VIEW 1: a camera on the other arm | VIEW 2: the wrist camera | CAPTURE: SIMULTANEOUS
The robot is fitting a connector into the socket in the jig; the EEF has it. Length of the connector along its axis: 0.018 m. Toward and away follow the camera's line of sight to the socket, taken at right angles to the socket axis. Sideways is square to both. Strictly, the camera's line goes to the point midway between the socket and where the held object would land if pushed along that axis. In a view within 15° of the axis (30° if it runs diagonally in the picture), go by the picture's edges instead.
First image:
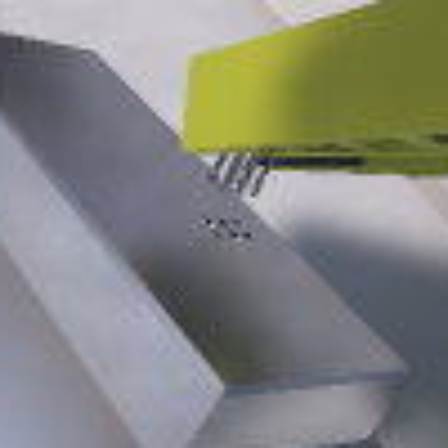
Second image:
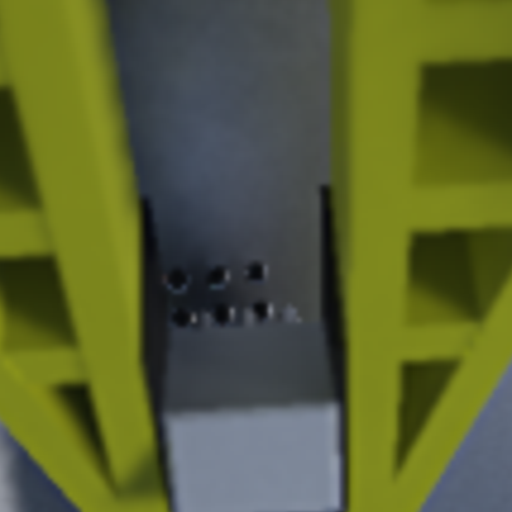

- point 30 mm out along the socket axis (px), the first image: (348, 5)
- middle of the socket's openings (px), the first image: (228, 228)
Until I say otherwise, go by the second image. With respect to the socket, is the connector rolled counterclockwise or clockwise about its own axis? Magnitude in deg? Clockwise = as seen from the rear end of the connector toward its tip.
0 deg
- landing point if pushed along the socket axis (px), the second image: (243, 315)
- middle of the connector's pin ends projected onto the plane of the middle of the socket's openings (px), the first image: (213, 221)
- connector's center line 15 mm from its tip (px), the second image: (253, 442)
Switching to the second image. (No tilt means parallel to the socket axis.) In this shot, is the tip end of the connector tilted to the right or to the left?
It's tilted to the right.
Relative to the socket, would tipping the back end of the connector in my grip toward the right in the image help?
Yes
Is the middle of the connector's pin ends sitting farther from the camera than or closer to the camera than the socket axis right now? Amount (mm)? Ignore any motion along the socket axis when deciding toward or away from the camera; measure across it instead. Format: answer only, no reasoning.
farther, 1.6 mm
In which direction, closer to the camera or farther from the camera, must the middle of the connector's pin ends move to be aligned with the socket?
closer
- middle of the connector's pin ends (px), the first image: (232, 187)
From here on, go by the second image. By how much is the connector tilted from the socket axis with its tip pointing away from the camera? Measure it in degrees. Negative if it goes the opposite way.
-5
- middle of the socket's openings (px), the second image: (219, 296)
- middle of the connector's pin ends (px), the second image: (249, 335)
